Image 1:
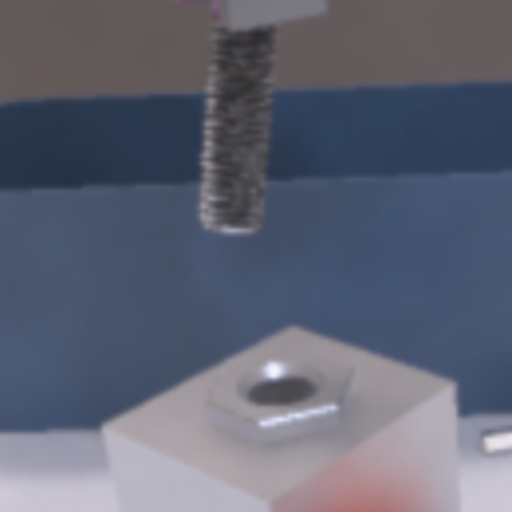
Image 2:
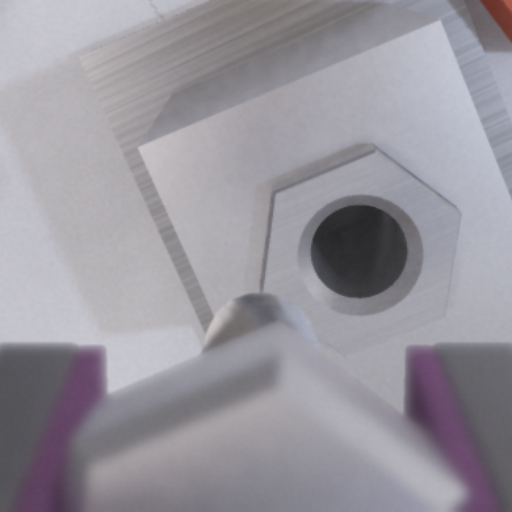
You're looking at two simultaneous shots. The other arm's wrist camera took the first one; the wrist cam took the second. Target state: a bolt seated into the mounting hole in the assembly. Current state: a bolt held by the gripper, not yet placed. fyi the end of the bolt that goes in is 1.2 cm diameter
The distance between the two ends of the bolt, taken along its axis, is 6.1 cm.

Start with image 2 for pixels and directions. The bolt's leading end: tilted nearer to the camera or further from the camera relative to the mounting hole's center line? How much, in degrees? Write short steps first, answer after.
If it were straight, the bolt would be seen about 22° from end-on
It's seen about 10° from end-on
Its back end leans 22 - 10 = 12° nearer to the camera, so its leading end points further from the camera
So: Further, 12 degrees
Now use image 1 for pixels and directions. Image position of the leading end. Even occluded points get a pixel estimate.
(231, 224)
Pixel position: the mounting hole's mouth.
(281, 383)
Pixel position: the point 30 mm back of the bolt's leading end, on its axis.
(242, 62)
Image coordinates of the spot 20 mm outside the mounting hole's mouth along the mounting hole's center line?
(269, 287)
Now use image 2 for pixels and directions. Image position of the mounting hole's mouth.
(360, 255)
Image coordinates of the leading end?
(261, 346)
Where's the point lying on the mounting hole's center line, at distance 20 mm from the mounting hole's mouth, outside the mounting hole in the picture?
(378, 306)
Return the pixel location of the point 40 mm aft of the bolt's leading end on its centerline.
(258, 457)
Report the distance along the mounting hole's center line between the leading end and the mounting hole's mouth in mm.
28.3 mm
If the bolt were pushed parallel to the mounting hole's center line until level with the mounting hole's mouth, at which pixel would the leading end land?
(260, 265)
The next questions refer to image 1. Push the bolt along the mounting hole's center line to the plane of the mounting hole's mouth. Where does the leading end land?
(249, 358)
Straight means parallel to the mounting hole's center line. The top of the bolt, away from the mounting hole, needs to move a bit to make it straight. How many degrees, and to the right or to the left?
11° to the left
